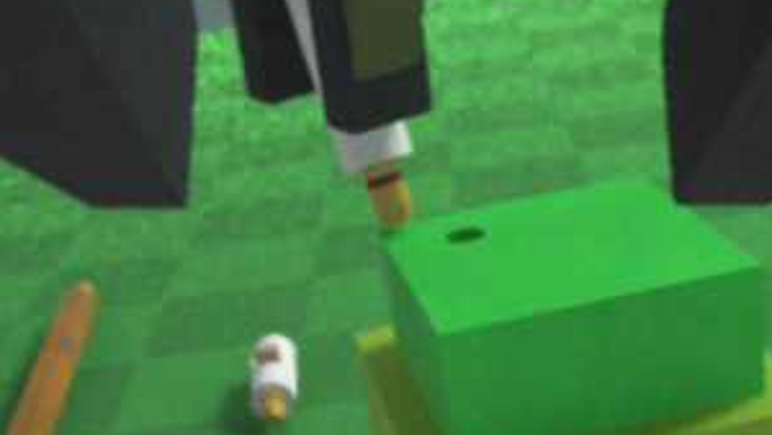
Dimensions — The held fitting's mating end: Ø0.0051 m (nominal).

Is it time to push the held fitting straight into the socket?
No. Tilt the held fitting's tail end 10 deg to the right and 17 deg toward the viewer, pivoting on its bottom. Shift the held fitting 8 mm to the right and 6 mm toward the viewer. Then slide it straight in.
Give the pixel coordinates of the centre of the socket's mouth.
[463, 235]
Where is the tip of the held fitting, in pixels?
[398, 225]
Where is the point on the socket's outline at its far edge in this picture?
[462, 228]
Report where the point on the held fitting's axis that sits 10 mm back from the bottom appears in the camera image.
[375, 152]
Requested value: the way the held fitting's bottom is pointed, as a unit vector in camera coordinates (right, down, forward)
[0.31, 0.92, 0.22]
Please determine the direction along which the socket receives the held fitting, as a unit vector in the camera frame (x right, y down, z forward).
[0.14, 0.85, 0.51]
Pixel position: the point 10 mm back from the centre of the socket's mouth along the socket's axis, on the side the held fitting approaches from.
[453, 159]
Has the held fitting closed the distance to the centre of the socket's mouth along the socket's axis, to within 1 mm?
Yes
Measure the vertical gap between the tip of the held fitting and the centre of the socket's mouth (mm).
1 mm
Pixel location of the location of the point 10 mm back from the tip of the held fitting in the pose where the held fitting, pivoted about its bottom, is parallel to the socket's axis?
[387, 151]
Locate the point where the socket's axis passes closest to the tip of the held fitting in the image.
[463, 229]
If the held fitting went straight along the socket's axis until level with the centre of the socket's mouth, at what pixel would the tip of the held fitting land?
[399, 231]
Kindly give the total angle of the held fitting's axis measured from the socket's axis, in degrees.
20 deg
